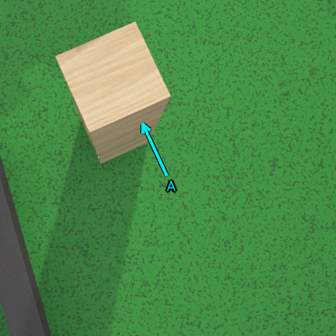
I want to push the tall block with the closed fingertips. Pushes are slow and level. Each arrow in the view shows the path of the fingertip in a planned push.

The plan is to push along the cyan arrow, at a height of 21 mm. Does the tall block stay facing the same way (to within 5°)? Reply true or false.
false
